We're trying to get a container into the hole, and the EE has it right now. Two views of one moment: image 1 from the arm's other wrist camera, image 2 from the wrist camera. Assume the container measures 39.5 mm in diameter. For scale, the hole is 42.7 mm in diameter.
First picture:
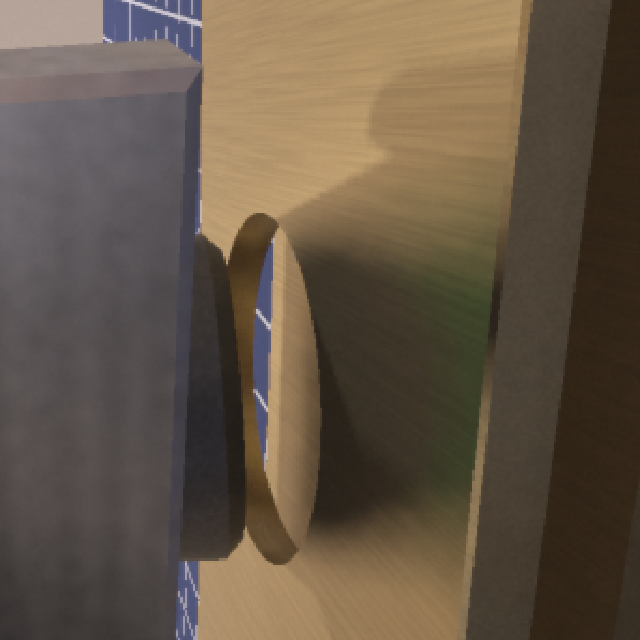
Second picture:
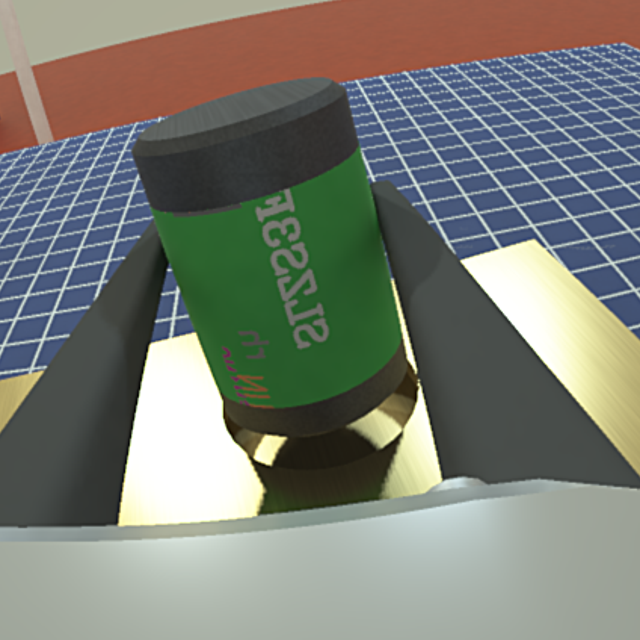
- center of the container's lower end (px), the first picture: x=228, y=395
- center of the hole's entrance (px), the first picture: x=260, y=389
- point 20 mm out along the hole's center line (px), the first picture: x=97, y=400
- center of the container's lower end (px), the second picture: x=316, y=382
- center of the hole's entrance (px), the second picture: x=319, y=393
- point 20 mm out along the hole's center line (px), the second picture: x=304, y=319
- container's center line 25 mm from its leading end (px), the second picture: x=284, y=276
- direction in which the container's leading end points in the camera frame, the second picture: [0.26, 0.90, 0.34]
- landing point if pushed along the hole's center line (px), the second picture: x=319, y=396
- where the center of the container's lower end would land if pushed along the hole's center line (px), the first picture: x=262, y=393
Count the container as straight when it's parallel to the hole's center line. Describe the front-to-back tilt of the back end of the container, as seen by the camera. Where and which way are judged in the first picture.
Leaning away from the camera
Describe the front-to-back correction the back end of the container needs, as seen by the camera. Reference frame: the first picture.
Leaning toward the camera
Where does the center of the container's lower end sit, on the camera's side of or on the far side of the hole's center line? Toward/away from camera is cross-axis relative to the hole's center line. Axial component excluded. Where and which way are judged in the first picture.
camera's side
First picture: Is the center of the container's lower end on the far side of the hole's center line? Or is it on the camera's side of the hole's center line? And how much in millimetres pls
1 mm to the camera's side
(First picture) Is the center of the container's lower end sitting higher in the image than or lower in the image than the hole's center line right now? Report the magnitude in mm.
0 mm
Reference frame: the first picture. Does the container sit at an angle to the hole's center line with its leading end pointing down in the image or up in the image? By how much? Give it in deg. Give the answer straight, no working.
1° up
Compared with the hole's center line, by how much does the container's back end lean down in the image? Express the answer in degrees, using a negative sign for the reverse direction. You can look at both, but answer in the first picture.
1
